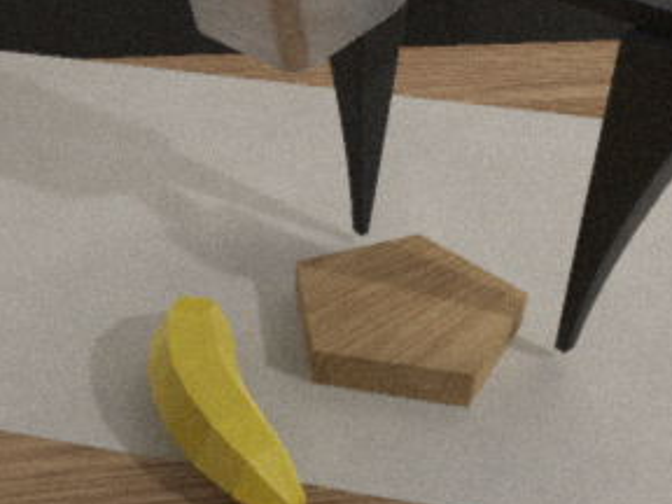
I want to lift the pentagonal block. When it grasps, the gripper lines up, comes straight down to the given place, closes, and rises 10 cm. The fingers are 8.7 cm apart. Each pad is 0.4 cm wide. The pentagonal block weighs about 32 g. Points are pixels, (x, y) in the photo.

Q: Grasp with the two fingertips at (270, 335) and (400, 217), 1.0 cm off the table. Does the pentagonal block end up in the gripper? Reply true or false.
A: false
